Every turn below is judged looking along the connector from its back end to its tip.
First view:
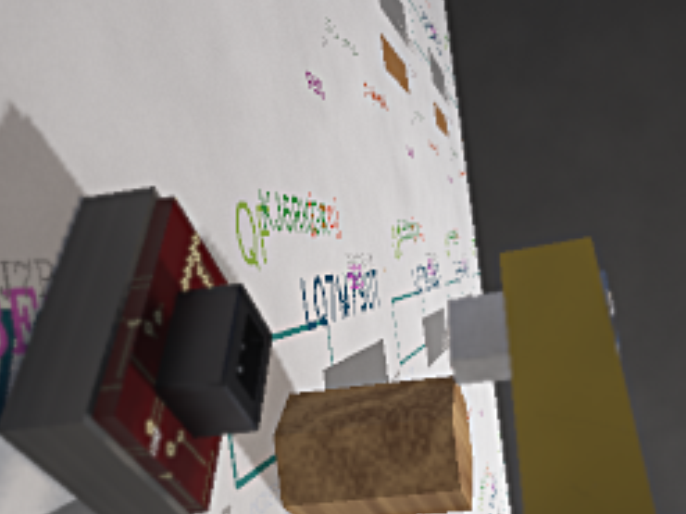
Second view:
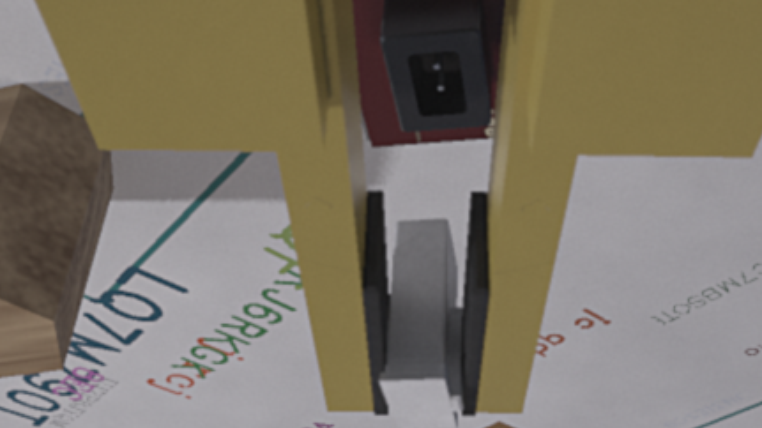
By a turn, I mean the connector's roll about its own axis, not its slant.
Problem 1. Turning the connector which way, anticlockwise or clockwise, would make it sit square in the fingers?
clockwise
